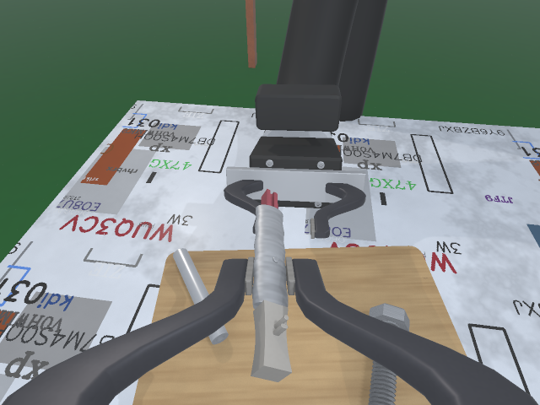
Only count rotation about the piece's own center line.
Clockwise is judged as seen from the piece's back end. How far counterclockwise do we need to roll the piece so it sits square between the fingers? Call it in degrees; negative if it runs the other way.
30
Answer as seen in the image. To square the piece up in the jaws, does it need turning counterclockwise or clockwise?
counterclockwise
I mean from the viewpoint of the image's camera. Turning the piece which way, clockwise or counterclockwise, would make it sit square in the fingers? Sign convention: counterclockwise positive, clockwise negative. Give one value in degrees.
30
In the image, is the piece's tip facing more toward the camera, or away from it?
away
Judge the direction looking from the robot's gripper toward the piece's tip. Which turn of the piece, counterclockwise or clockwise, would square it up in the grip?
counterclockwise
